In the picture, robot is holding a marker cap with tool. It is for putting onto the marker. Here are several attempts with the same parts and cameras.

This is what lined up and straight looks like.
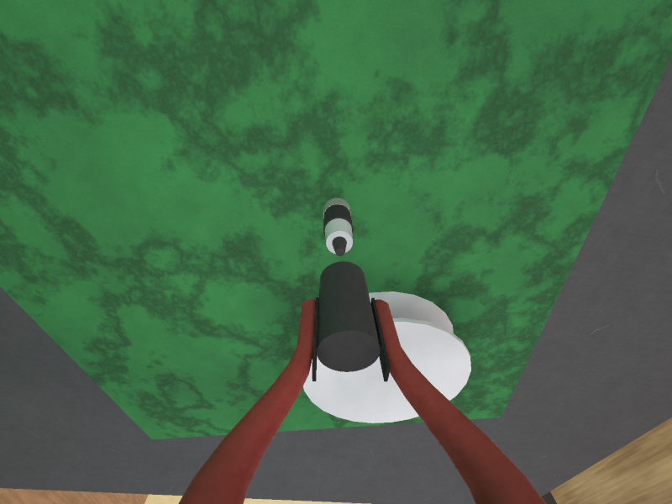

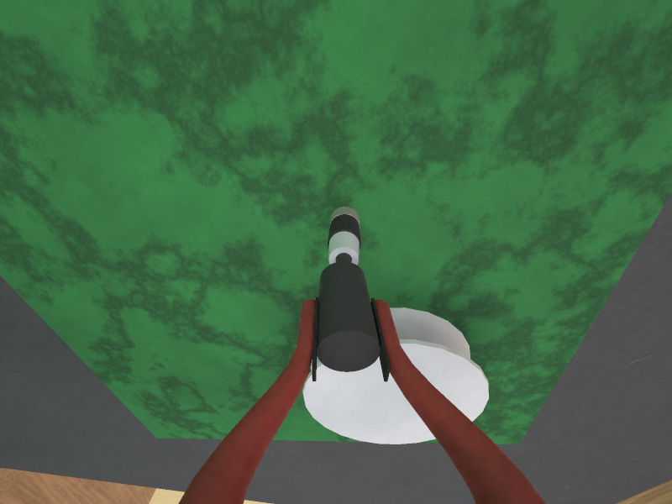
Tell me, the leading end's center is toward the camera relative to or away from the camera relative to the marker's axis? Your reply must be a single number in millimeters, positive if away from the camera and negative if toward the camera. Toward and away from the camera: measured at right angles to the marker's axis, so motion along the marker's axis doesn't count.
0

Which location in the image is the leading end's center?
(342, 279)

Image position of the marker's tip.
(343, 271)

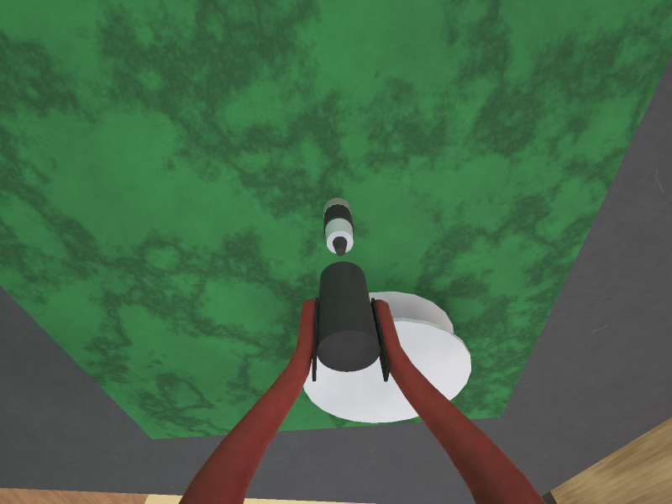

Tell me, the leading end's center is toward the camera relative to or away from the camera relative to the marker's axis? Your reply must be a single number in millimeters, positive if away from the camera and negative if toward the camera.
0

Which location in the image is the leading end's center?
(342, 279)

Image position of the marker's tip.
(340, 252)
